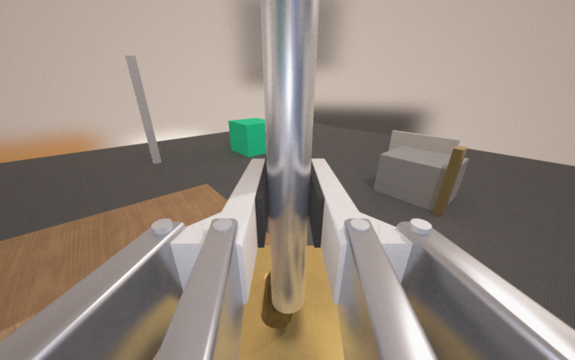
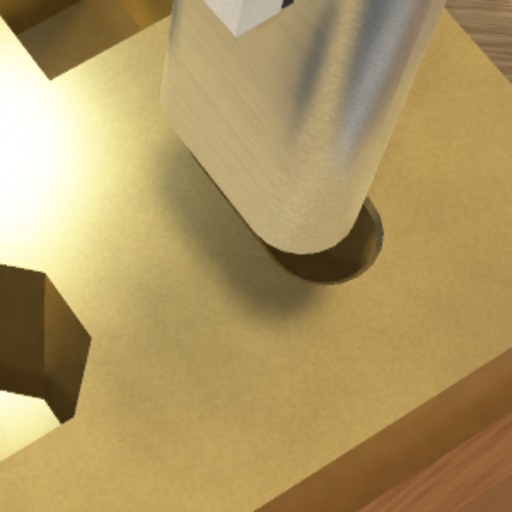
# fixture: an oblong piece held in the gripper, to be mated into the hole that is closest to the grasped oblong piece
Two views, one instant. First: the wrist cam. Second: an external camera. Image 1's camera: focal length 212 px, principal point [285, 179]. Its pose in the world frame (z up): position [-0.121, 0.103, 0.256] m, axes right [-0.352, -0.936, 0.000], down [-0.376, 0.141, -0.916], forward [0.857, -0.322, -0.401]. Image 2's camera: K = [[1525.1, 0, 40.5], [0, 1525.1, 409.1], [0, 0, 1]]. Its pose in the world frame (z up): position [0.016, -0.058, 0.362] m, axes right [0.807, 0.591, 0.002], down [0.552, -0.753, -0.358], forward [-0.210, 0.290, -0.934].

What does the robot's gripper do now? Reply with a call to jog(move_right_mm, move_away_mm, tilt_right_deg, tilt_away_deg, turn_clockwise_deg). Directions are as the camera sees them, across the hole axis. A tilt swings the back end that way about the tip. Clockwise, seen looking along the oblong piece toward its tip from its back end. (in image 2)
jog(5.3, 3.7, 0, 0, 0)
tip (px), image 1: [287, 281]
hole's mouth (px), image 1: [278, 293]
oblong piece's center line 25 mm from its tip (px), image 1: [287, 249]
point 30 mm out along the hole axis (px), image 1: [277, 258]
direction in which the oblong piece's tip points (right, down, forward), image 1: [0.00, 0.92, 0.40]
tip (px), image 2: [257, 149]
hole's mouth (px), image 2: [281, 179]
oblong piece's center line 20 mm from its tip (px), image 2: [275, 82]
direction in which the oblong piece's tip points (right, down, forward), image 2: [0.00, 0.36, 0.93]
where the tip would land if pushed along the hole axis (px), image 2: [247, 190]
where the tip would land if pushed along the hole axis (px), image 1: [287, 295]
